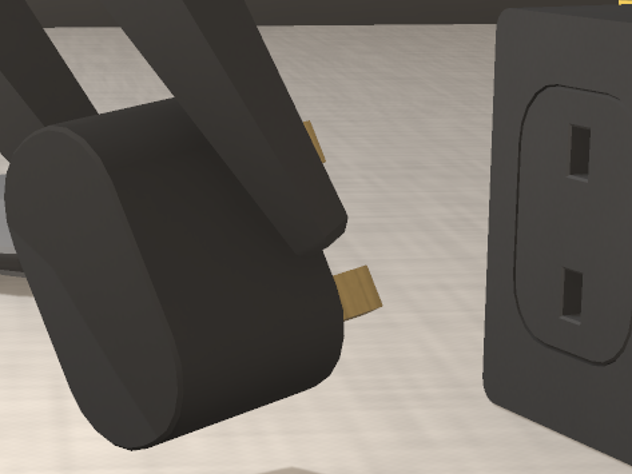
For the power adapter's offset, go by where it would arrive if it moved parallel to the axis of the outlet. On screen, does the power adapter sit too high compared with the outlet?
Yes

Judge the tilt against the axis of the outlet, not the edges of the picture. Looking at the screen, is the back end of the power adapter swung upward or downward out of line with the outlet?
downward

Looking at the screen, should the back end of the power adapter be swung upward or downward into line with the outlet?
upward

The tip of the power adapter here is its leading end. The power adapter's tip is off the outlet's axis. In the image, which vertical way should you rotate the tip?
Down

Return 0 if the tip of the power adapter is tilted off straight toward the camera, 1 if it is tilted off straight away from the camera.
1

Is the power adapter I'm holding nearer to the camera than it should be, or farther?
It's nearer than it should be.

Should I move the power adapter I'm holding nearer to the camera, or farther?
I should move it farther.

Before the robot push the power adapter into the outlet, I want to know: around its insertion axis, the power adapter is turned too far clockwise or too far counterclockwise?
Too far counterclockwise

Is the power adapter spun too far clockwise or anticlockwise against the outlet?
anticlockwise
